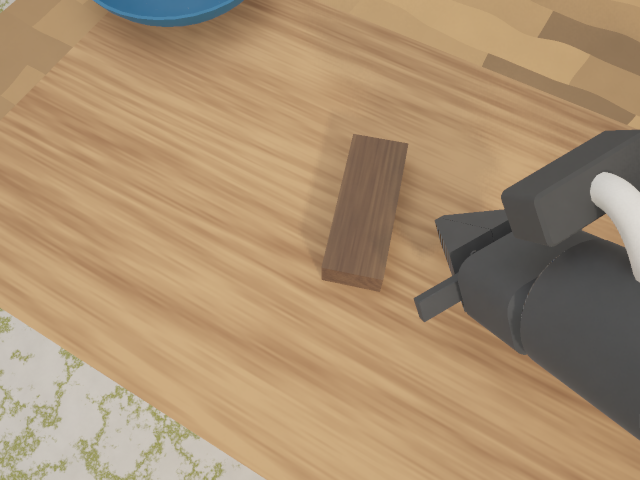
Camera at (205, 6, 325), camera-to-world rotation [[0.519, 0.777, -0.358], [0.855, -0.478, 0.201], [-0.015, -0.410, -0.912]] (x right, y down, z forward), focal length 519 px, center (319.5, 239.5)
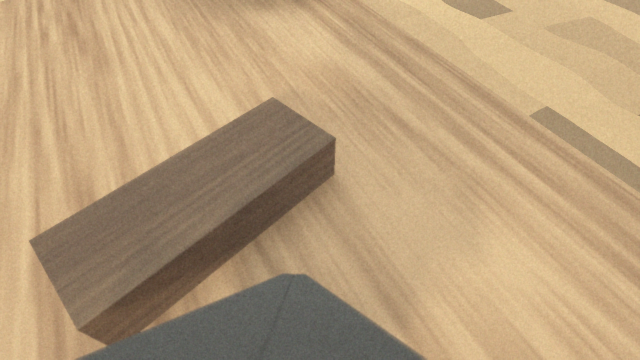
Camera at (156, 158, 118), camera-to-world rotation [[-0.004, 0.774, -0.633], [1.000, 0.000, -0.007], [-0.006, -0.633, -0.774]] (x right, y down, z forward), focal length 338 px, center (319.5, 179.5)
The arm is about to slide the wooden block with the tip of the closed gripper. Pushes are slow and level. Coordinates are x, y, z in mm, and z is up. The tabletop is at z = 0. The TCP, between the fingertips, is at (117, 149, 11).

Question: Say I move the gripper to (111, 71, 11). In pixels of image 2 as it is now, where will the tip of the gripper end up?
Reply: (61, 279)

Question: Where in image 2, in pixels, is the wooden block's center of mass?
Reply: (208, 201)

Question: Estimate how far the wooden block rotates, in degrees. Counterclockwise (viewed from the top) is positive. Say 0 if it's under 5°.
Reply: -26

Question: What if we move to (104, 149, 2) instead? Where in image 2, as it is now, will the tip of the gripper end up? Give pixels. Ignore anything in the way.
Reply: (297, 272)
